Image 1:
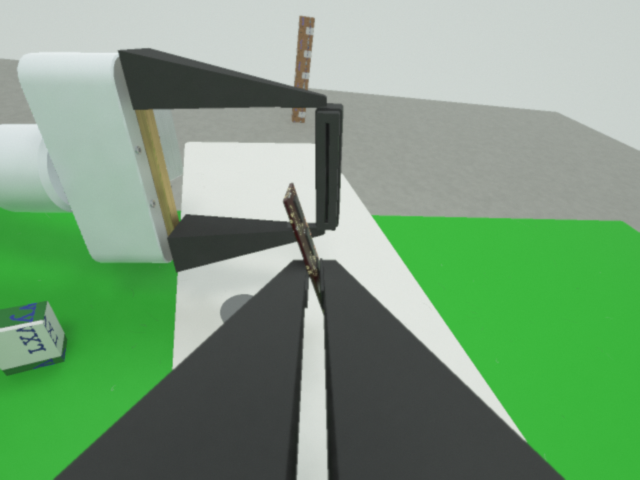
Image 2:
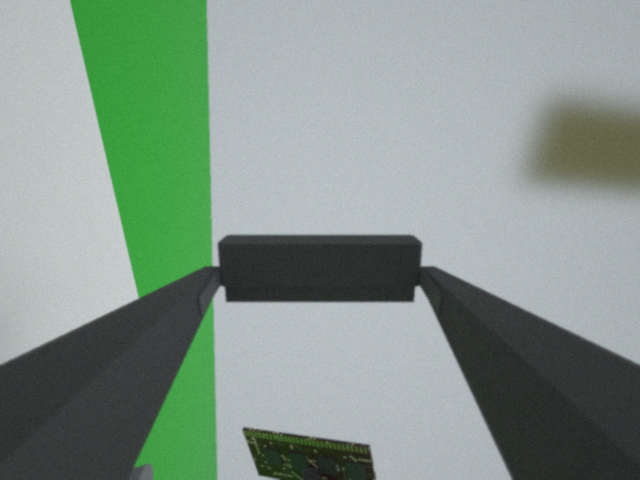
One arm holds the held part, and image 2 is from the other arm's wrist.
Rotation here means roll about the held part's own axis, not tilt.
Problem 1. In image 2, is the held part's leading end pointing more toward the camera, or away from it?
toward
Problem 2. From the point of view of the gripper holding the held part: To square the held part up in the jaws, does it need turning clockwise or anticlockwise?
clockwise
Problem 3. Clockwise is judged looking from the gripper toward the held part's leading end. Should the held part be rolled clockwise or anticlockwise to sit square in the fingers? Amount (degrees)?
18 degrees clockwise
